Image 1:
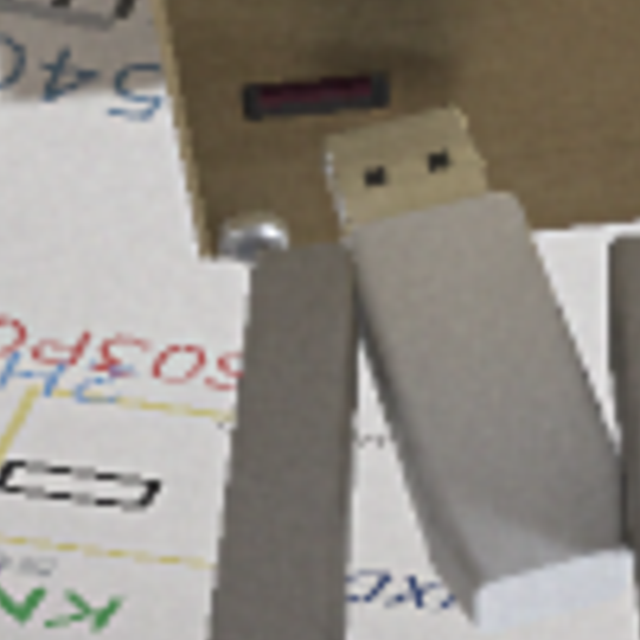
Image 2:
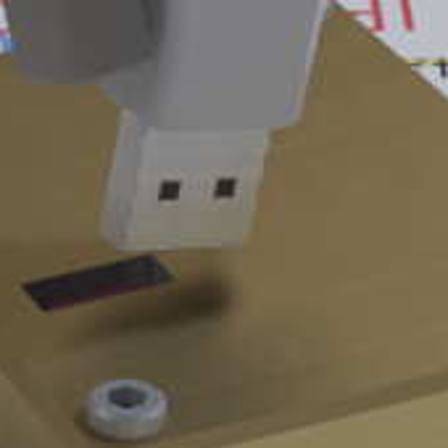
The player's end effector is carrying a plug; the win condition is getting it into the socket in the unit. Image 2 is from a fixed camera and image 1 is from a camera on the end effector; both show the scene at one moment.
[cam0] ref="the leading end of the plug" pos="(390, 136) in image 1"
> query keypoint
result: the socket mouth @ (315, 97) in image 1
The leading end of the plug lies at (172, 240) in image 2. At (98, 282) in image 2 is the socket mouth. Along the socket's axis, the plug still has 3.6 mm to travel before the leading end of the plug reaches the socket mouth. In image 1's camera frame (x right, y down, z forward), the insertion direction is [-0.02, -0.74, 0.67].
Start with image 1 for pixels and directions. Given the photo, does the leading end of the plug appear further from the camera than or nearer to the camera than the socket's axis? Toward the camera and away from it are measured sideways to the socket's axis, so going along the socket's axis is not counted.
further

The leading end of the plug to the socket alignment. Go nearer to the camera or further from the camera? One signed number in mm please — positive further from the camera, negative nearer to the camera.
-1.6

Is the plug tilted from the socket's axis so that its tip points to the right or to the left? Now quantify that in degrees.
11° left

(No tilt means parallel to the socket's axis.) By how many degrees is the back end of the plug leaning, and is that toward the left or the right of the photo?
11°, toward the right.

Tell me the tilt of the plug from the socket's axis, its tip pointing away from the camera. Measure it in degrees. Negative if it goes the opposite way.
4

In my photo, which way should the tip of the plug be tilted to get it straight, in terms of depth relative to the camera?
Toward the camera

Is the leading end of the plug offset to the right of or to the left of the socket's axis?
right

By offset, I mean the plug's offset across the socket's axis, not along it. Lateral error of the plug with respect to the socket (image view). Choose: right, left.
Right
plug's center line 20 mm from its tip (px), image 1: (457, 322)
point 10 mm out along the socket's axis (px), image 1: (322, 193)
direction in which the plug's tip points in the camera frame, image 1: [-0.20, -0.66, 0.72]
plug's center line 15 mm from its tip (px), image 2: (205, 74)
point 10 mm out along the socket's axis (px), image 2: (102, 180)
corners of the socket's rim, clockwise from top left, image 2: (18, 284), (151, 252), (177, 281), (43, 313)
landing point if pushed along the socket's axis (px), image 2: (170, 276)
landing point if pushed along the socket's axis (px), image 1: (386, 102)

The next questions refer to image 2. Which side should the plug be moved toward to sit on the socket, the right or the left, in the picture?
left
